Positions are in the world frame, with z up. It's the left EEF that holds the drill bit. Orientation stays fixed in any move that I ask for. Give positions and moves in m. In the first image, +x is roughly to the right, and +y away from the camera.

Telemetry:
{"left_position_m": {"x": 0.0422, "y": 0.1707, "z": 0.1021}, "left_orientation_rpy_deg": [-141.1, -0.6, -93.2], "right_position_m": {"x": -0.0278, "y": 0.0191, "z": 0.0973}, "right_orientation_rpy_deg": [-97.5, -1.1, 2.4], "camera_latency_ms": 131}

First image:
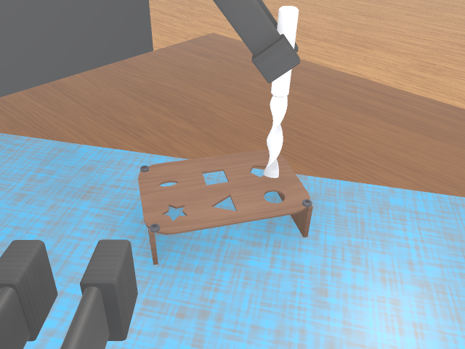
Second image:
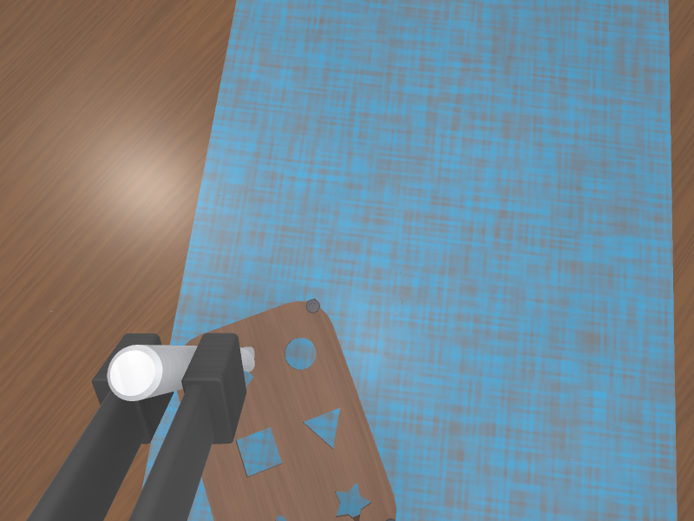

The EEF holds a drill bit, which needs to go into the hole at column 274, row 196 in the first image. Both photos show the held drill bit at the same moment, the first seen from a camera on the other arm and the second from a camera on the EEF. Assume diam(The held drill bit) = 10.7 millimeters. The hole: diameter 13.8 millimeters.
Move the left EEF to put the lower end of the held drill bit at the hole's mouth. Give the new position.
{"x": 0.0432, "y": 0.1480, "z": 0.1019}
